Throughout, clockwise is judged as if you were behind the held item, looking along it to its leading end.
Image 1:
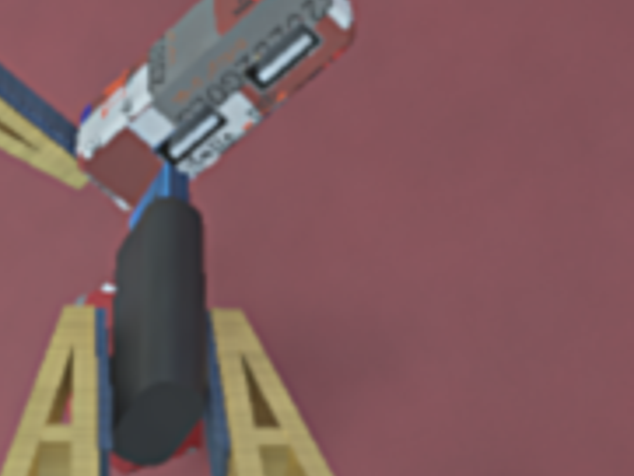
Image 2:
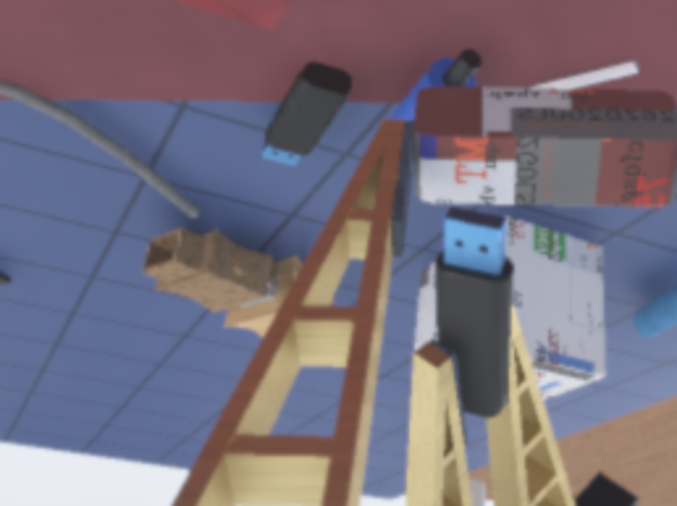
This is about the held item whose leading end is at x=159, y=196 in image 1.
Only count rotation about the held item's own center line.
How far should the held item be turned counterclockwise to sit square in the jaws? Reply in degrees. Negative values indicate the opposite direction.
25
